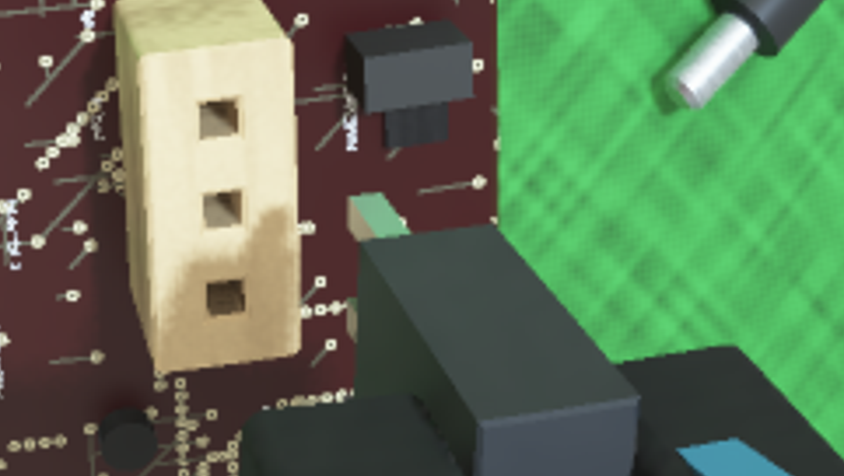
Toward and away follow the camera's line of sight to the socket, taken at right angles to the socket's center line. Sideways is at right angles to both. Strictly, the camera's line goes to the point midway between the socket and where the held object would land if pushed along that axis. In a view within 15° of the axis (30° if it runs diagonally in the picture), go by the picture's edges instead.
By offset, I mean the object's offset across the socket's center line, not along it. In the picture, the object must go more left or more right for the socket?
More left
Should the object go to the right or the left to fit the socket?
It should go to the left.
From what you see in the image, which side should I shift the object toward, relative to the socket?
The left
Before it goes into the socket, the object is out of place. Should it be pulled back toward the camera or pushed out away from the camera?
Pulled back
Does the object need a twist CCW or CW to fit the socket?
It needs a 2.4° twist CCW.
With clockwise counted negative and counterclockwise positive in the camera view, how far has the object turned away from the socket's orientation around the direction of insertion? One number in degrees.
-2.4°
